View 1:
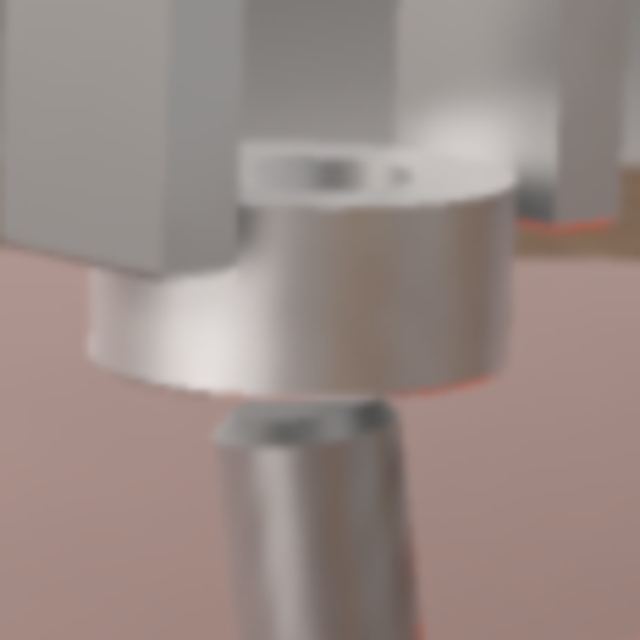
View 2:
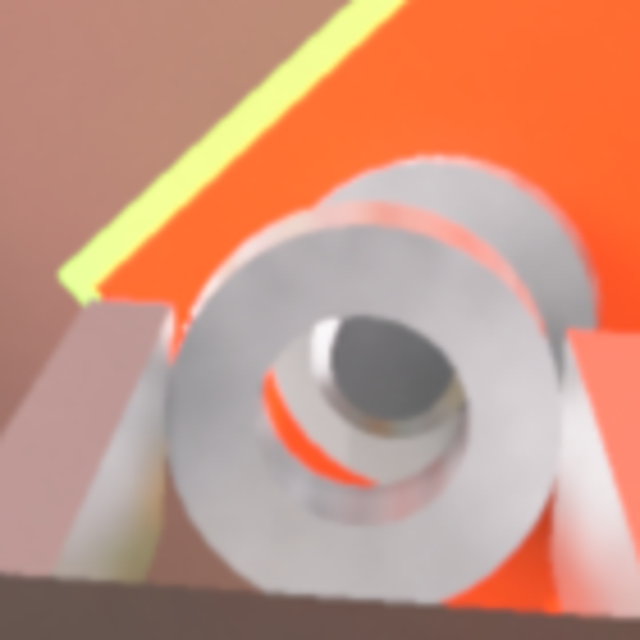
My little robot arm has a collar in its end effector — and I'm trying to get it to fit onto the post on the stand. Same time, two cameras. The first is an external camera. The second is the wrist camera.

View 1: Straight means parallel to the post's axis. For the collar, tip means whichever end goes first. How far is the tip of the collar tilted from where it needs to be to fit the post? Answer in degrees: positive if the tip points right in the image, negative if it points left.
-8°

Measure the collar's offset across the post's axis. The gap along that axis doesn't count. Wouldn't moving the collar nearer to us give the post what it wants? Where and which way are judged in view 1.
No

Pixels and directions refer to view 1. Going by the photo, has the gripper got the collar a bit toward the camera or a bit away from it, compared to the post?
A bit toward the camera, 2 mm.

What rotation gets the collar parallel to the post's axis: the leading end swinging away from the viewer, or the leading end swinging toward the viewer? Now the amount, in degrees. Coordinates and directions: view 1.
Away, 1°
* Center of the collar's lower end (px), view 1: (301, 361)
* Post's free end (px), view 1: (304, 402)
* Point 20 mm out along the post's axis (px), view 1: (260, 15)
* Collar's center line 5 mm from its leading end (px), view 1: (303, 263)
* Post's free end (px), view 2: (392, 357)
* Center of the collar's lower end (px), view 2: (365, 386)
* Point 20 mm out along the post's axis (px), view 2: (347, 395)
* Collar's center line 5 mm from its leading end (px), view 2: (364, 404)
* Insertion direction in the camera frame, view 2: [0.15, -0.01, 0.99]
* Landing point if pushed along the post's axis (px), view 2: (370, 382)
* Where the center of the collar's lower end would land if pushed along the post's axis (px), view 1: (306, 410)

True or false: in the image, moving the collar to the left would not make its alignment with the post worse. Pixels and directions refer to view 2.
False

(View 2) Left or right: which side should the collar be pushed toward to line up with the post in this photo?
right
